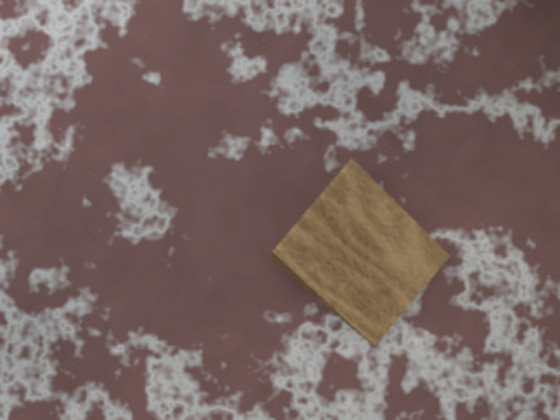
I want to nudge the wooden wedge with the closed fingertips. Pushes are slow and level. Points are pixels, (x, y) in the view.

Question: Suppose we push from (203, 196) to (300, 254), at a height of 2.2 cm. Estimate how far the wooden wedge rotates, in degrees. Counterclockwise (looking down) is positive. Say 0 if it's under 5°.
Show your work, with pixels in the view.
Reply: In the view, it goes mostly right.
The center of mass is at (347, 244). Projected to the push's height, it's at (350, 239).
The push's line passes below the center of mass.
Pushing right, below the center of mass, turns it counterclockwise.
Answer: 19
